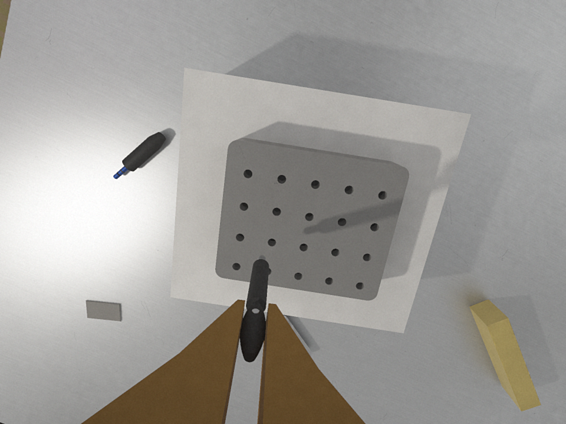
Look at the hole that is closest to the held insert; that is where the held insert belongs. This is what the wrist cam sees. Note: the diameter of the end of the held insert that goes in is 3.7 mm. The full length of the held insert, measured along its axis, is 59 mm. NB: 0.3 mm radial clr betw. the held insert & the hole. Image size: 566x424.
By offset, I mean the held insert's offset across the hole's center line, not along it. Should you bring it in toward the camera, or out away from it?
In toward the camera
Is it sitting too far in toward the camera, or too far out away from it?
Too far out away from it
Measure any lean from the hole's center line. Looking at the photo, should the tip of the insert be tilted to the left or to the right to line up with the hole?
To the right.
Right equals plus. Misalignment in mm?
-3.0 mm
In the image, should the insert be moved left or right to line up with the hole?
Right
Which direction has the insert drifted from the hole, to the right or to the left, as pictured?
It has drifted to the left.
